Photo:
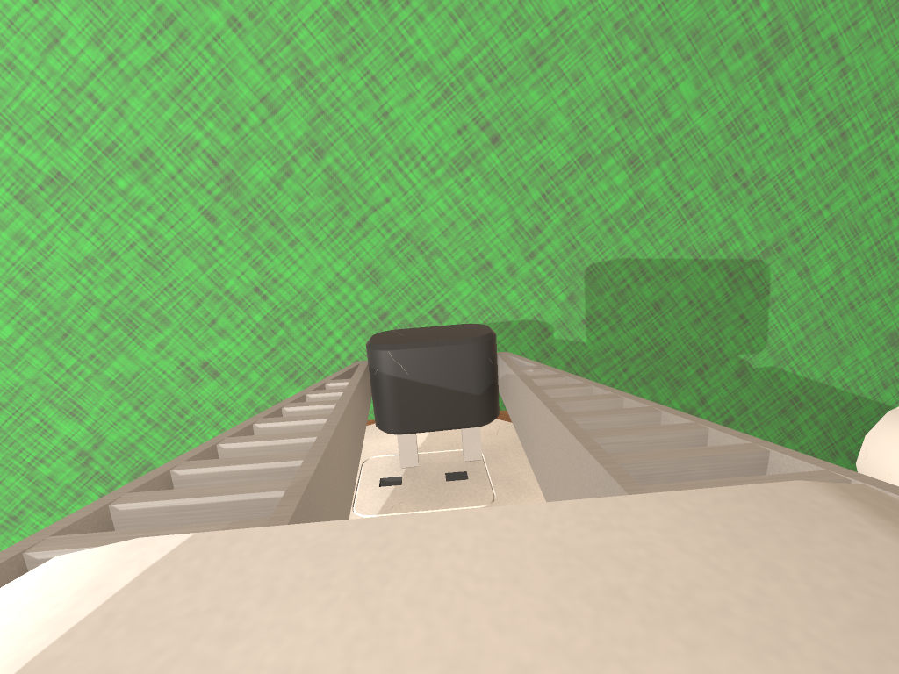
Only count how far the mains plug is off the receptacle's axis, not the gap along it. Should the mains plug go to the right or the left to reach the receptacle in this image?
The left
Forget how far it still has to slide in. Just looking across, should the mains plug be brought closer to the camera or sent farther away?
closer
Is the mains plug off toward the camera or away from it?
away
